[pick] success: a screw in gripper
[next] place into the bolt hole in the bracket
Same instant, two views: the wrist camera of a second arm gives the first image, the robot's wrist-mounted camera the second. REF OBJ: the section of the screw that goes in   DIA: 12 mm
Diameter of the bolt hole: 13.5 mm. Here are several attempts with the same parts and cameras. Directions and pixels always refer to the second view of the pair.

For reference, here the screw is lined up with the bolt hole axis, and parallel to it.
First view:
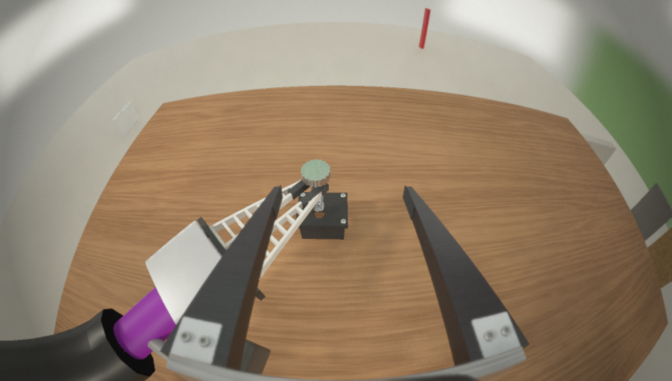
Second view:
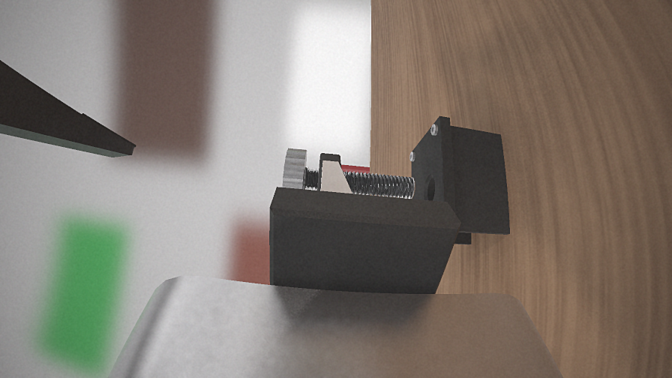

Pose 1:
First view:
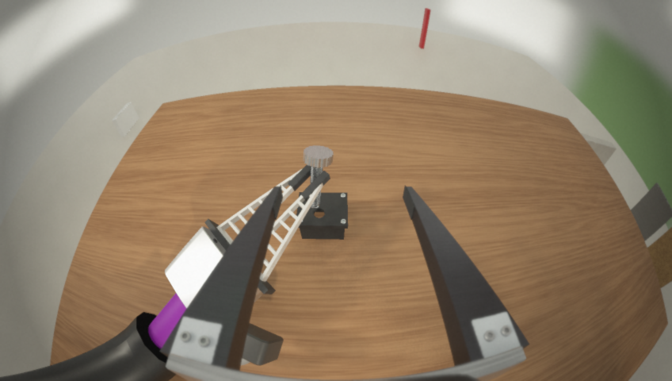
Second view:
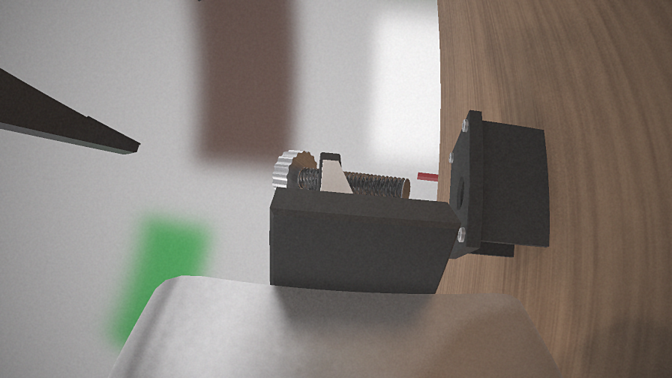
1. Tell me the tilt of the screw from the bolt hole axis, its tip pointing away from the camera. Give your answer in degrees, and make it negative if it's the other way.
-17.5
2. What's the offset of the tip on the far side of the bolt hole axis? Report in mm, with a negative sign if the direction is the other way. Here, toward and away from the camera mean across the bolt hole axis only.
-8.0
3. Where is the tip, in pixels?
(406, 191)
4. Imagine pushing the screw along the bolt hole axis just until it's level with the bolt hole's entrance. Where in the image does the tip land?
(463, 197)

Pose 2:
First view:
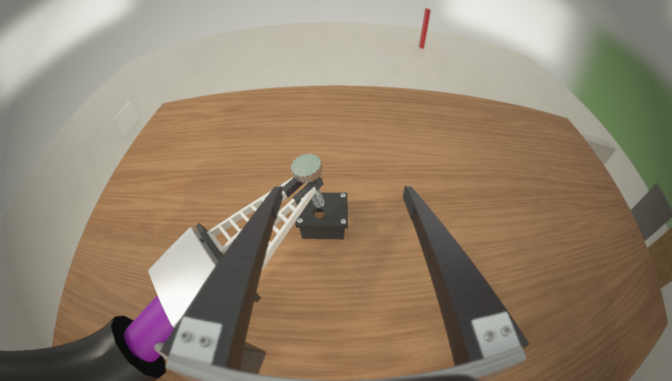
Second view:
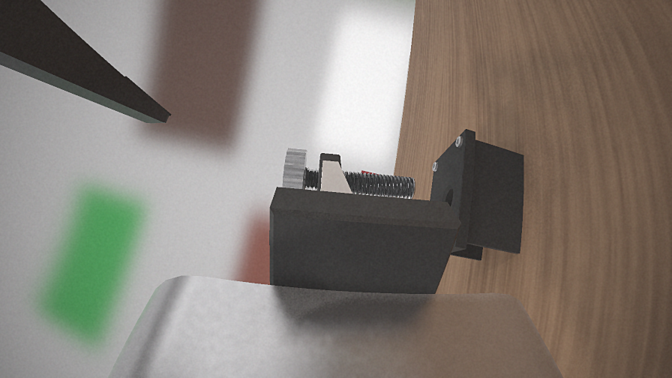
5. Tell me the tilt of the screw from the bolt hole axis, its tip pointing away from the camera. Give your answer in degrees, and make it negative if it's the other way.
4.5
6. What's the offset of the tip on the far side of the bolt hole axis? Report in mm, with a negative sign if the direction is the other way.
-0.7
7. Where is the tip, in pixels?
(412, 188)
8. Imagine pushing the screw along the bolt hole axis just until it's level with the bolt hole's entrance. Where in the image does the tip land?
(448, 197)

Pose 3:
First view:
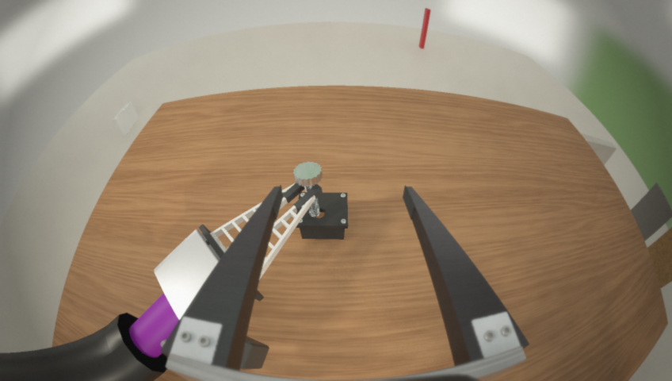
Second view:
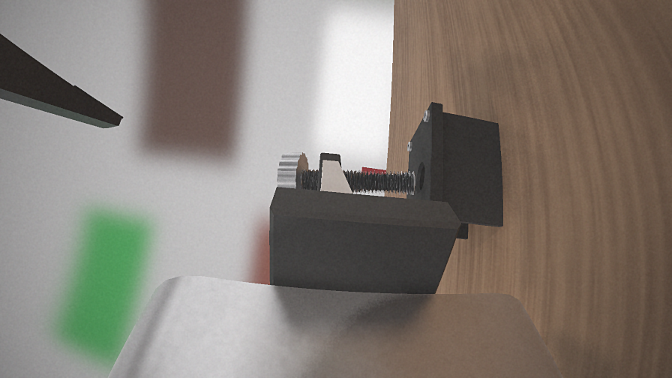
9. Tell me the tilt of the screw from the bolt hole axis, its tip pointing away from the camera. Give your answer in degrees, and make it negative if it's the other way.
-6.9
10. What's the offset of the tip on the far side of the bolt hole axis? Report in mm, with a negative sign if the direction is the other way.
-5.8
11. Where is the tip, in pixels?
(414, 183)
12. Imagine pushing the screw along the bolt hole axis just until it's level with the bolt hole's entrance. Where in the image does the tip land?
(422, 184)

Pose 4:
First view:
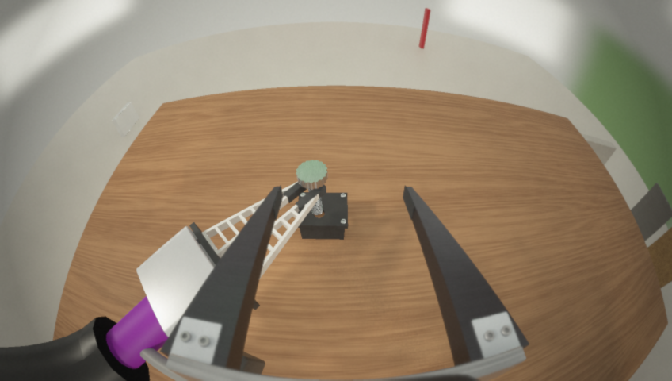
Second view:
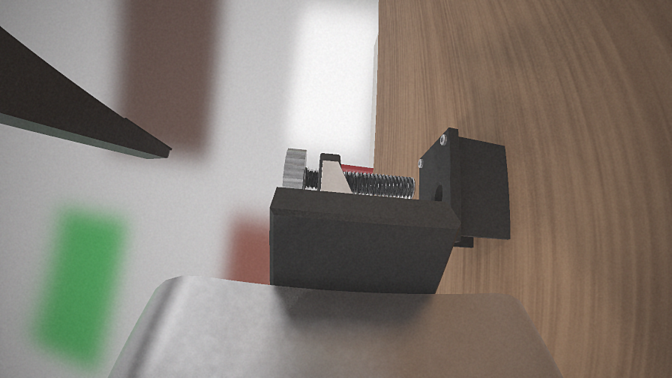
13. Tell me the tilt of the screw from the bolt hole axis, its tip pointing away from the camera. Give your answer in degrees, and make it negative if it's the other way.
-0.1
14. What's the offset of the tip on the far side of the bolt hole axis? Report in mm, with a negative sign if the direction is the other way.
-9.9
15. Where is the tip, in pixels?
(412, 188)
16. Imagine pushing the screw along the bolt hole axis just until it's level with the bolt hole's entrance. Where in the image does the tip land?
(444, 192)

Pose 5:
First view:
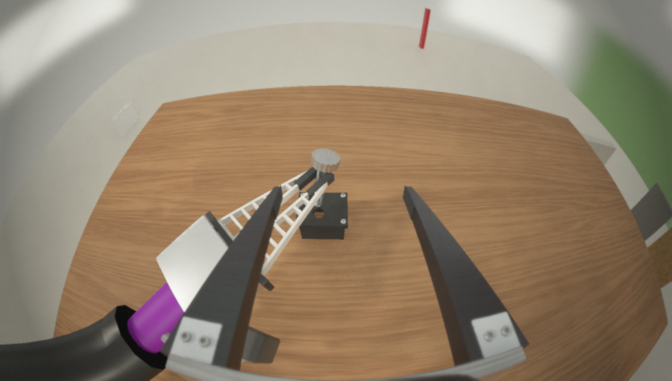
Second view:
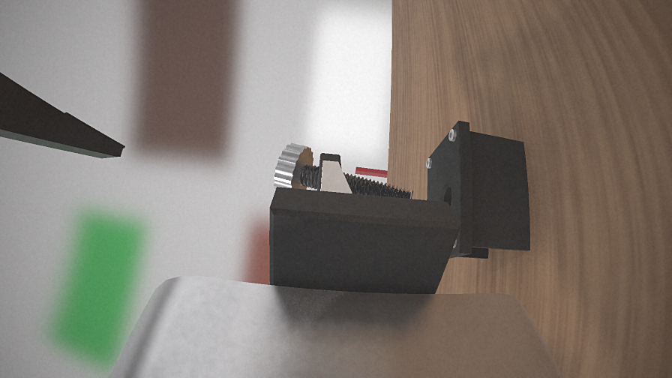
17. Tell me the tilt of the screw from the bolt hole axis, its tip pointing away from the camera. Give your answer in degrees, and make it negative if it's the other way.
-13.3
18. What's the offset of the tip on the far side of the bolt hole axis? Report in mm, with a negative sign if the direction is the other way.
0.5
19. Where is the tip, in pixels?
(410, 201)
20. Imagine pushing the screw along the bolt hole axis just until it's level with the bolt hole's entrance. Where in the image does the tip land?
(444, 205)
